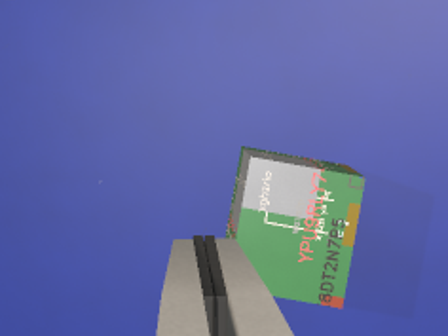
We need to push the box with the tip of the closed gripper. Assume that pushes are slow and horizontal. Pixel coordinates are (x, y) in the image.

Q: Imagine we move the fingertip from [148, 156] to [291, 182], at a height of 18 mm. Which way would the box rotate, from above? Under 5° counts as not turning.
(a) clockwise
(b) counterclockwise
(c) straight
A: a
